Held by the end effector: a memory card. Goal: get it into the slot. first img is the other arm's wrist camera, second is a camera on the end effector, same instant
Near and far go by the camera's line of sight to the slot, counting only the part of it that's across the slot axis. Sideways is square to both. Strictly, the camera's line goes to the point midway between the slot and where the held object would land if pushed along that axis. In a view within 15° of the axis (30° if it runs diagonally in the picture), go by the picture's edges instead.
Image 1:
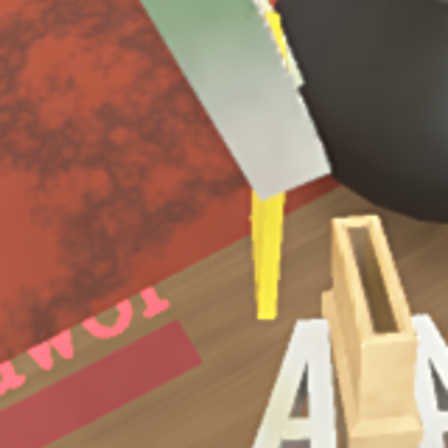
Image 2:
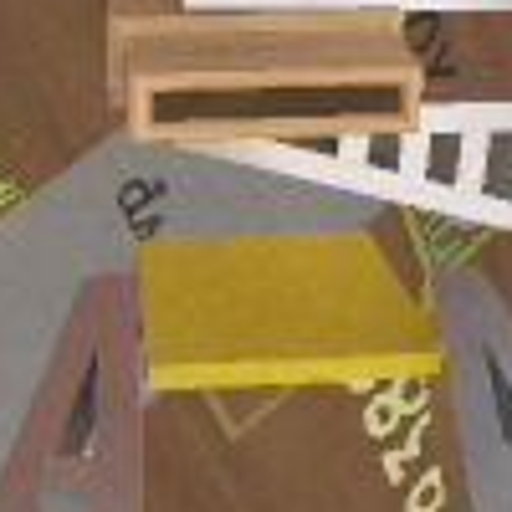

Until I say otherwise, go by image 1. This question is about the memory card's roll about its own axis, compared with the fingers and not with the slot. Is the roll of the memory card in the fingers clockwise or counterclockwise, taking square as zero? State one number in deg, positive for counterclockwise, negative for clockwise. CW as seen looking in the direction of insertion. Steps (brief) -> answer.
Across its leading end, its midline runs from (254, 265) to (269, 265)
Square in the fingers, that would run from (254, 265) to (269, 265)
So it's rolled about 0°
=> 0
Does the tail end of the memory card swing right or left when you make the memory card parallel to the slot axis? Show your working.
Leading end at (261, 265)
10 mm back along its center line: (265, 201)
If it were straight, that would be at (257, 202)
The difference has a component of 8.0 px right
At about 7.65 px/mm, that's 8.0 / 7.65 = 1.0 mm
Its tail end leans asin(1.0 / 10) = 6° that way, so its leading end points left
=> Left
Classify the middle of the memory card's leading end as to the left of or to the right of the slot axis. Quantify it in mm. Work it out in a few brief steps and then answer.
Leading end at (261, 265), slot at (370, 271)
Gap along the axis ≈ 0.6 mm
Pushed straight in, it lands at (262, 268)
Its miss has a component of 108.9 px left
Scale that way ≈ 7.33 px/mm
Offset = 108.9 / 7.33 = 14.9 mm
=> Left, 14.9 mm
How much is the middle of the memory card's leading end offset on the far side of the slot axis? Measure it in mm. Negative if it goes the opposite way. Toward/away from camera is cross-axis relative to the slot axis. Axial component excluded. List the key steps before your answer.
Image 1: leading end at (261, 265), slot at (370, 271)
Image 2: leading end at (250, 245), slot at (278, 105)
Let g be the gap along the axis, d the offset away from image 1's camera, and s the offset to the right in image 1
s ≈ -14.8 mm
In image 1 it looks 0.5 mm out along the axis: 0.81 g + 0.58 d + 0.05 s = 0.5
In image 2 it looks -8.2 mm across the axis (right is positive): -0.88 d + 0.48 s = -8.2
Solving: g = 0.6 mm, d = 1.2 mm
=> 1.2
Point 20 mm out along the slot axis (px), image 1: (373, 138)
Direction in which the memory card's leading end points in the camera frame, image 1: [-0.05, 0.89, 0.46]
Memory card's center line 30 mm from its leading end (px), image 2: (294, 362)
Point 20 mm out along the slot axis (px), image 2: (312, 182)
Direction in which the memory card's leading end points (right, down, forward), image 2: [-0.04, -0.16, 0.99]
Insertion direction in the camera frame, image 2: [-0.05, -0.26, 0.96]
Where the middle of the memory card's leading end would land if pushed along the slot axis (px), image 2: (250, 242)
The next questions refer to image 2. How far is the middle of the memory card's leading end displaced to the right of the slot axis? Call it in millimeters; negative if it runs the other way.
-7.3
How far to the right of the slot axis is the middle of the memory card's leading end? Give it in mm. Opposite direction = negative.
-7.3
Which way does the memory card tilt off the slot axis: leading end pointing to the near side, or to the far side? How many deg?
Far side, 6°
